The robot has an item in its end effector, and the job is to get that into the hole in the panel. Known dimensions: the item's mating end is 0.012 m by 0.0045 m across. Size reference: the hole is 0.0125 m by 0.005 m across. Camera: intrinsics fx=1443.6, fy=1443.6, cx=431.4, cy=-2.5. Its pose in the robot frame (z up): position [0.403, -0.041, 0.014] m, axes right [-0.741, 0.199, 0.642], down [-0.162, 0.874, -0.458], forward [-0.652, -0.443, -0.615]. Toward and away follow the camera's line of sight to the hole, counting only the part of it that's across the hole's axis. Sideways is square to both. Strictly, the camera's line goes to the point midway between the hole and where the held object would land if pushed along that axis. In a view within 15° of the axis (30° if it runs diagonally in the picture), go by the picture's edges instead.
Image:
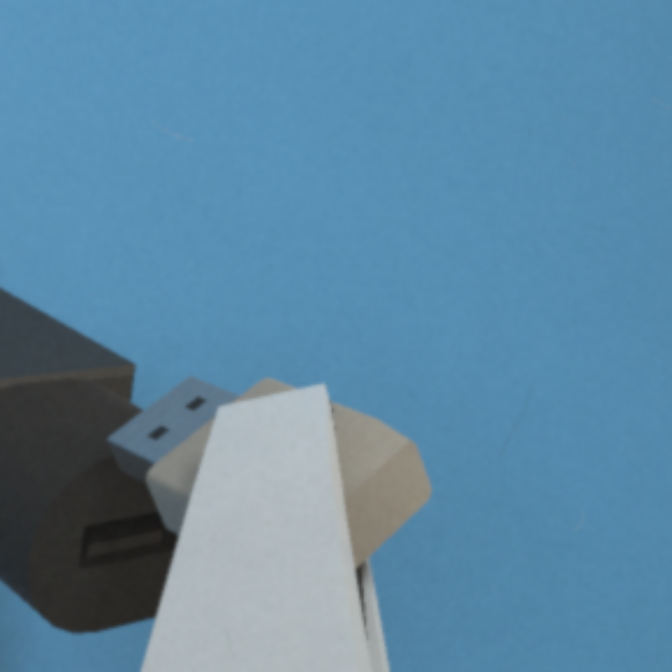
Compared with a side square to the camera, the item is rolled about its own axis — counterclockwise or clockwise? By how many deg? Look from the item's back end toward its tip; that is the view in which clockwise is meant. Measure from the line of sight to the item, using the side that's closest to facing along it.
Clockwise, 34°
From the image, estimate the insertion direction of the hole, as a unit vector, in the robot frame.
[0.05, -0.56, -0.83]
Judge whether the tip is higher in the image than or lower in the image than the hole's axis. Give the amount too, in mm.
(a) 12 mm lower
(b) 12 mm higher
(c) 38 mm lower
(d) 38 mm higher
b
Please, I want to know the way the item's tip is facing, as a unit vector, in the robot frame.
[0.05, -0.49, -0.87]
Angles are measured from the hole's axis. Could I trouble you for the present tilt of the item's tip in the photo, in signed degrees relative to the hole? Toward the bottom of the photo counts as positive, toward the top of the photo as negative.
+4°
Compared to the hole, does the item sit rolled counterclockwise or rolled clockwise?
Counterclockwise
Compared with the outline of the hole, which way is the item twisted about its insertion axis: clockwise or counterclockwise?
It's twisted counterclockwise.
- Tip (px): (155, 421)
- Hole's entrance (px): (130, 538)
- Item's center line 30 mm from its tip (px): (325, 499)
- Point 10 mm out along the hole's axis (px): (179, 574)
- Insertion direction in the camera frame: [-0.68, -0.12, 0.72]
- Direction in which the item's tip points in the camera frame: [-0.69, -0.04, 0.72]
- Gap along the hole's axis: 1 mm
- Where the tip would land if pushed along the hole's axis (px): (153, 420)
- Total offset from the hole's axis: 13 mm
